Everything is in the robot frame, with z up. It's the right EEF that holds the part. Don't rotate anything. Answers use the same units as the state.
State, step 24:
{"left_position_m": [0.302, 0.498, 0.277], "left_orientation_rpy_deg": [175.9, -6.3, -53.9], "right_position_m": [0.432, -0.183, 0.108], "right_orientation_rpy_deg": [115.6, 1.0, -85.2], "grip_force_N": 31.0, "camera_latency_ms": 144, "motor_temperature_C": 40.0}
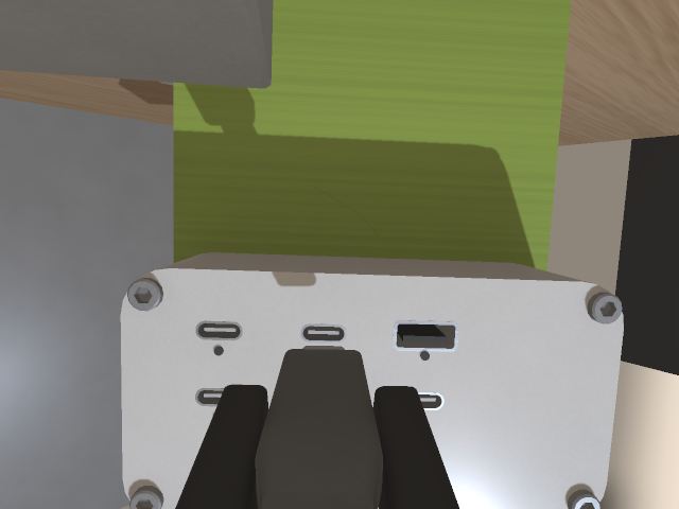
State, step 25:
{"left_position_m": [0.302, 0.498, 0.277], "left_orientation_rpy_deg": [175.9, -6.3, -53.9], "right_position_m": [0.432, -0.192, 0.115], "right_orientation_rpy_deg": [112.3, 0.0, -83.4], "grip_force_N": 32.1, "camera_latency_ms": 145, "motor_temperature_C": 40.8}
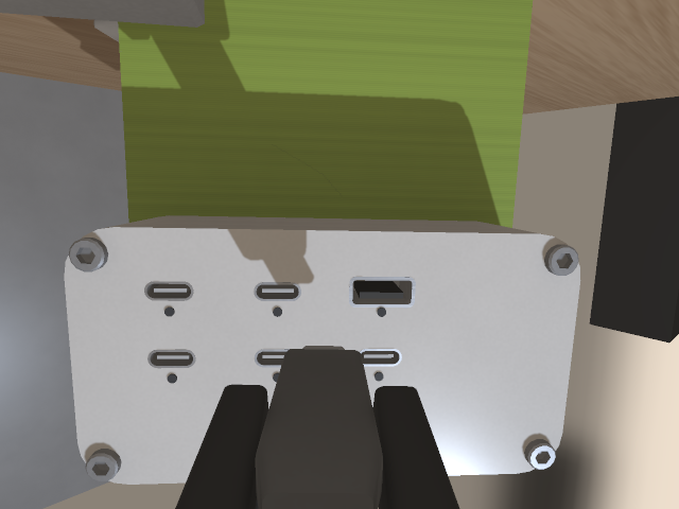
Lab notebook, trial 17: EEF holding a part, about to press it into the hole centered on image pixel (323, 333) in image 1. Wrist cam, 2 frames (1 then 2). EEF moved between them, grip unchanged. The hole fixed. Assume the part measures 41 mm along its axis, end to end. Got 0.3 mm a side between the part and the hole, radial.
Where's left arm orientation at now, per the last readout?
[175.9, -6.3, -53.9]

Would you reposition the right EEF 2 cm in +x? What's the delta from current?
[0.020, 0.000, 0.000]
